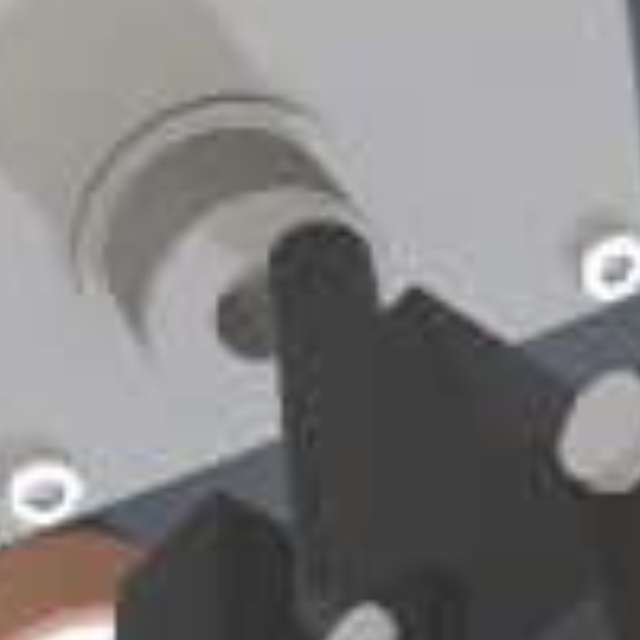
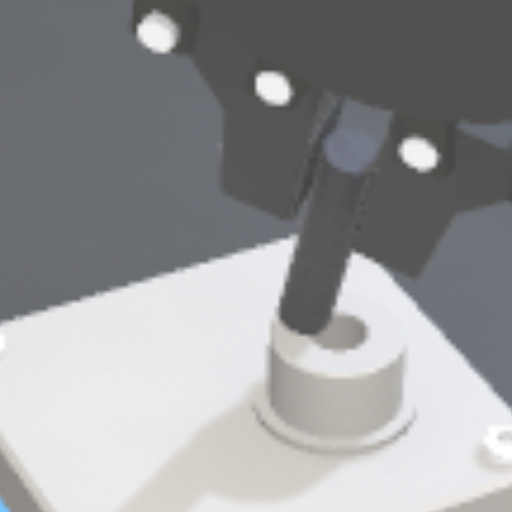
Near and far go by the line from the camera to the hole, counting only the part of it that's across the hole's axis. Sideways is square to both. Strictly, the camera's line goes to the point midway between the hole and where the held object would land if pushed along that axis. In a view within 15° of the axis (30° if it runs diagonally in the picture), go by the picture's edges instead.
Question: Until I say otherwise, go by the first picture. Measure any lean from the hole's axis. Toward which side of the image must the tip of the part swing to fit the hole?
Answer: Left

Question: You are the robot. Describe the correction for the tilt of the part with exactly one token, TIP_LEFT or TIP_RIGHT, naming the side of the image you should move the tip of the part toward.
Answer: TIP_LEFT

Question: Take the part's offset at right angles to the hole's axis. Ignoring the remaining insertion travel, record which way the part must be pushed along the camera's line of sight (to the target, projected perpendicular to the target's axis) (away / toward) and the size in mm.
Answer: Away, 1.7 mm

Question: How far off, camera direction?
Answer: 1.7 mm too close to the camera.

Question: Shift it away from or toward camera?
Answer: Away

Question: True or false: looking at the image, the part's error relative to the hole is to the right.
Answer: True

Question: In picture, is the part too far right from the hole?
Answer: Yes

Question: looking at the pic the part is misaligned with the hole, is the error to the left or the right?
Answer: to the right
